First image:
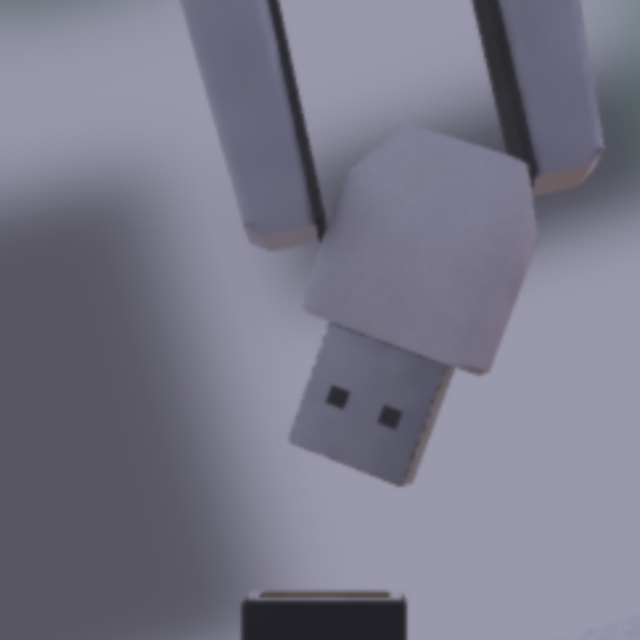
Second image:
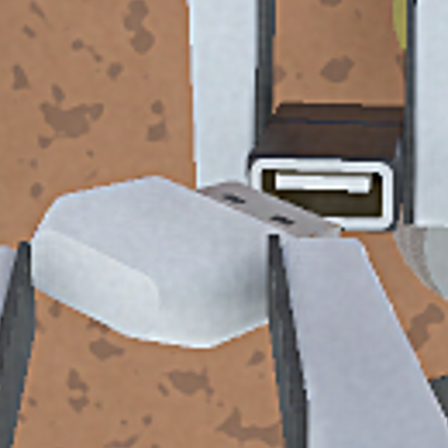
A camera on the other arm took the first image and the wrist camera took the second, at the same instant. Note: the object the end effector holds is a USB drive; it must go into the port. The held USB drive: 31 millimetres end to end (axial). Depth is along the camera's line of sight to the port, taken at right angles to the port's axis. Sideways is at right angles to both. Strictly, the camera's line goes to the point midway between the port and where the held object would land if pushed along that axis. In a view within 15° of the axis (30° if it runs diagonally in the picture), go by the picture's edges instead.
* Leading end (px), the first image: [349, 463]
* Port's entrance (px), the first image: [325, 595]
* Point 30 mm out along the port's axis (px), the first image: [325, 280]
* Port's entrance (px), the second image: [321, 193]
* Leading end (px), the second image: [280, 223]
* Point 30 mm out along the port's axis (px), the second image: [279, 303]
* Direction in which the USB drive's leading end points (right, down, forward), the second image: [0.51, -0.01, 0.86]
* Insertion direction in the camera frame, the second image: [0.19, -0.17, 0.97]
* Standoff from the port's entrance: 13 mm
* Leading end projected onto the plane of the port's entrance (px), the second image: [298, 184]
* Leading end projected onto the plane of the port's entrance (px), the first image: [349, 596]

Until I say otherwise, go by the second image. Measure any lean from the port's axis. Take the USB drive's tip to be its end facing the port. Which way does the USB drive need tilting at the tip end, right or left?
Left

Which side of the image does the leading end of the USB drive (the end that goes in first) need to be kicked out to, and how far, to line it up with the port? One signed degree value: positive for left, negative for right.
21.3°

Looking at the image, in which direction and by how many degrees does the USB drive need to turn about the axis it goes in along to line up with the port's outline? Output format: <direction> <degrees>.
counterclockwise 14.6

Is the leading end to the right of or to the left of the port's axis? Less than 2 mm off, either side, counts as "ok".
Left

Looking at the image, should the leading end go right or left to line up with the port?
Right

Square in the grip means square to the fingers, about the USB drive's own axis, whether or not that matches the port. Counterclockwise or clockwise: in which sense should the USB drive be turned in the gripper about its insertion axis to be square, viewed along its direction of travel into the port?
Counterclockwise
